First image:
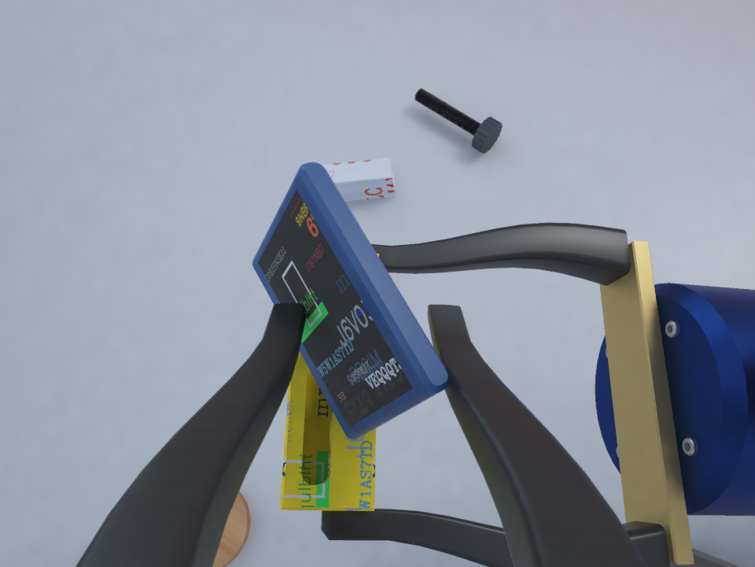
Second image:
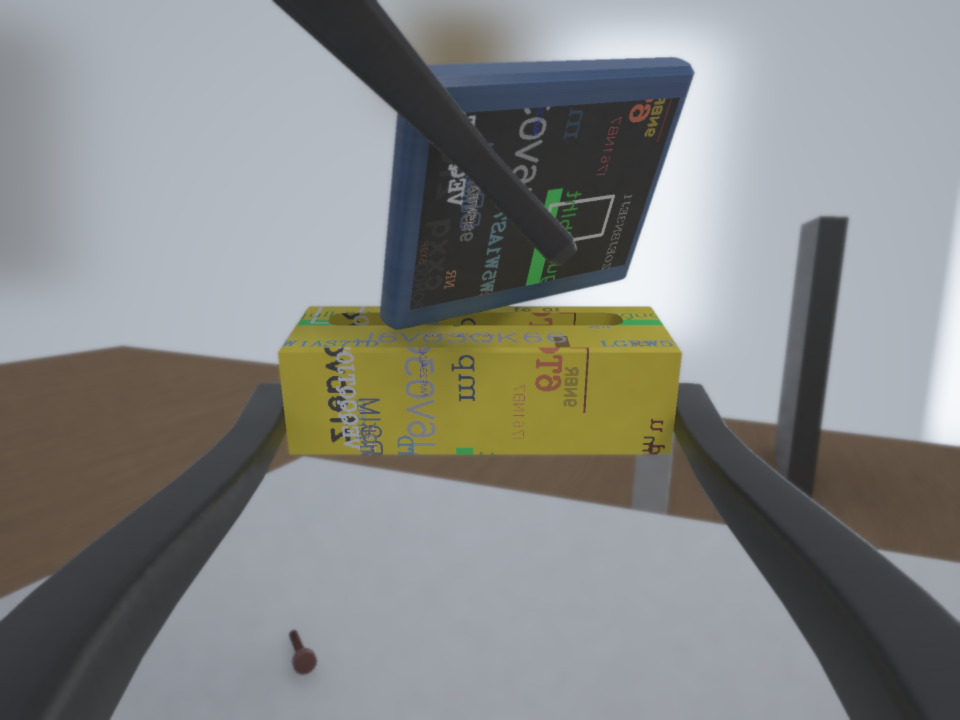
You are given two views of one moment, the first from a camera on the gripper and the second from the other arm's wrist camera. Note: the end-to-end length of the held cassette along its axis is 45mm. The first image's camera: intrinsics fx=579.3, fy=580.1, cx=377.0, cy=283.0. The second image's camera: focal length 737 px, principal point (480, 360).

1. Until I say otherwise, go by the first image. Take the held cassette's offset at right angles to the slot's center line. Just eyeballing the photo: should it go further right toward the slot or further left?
It should go further right.
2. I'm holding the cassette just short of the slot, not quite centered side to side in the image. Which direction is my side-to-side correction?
Rightward.
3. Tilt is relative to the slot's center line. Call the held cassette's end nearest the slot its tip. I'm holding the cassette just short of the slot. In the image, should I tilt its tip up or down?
Up
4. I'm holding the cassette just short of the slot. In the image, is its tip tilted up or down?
Down
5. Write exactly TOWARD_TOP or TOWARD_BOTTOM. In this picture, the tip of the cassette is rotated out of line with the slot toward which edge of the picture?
TOWARD_BOTTOM
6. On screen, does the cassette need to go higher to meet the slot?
No
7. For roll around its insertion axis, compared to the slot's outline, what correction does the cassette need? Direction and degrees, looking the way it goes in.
Clockwise 32°
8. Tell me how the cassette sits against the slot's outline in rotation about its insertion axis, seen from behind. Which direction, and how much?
Counterclockwise, 32 degrees
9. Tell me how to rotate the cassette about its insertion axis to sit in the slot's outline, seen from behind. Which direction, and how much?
Clockwise, 32 degrees
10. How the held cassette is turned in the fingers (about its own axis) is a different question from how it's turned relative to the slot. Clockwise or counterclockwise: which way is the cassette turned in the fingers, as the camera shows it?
counterclockwise
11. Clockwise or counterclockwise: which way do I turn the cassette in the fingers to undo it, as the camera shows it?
clockwise
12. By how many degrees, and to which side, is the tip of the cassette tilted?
17° to the left
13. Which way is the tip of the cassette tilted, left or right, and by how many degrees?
Left, 17 degrees
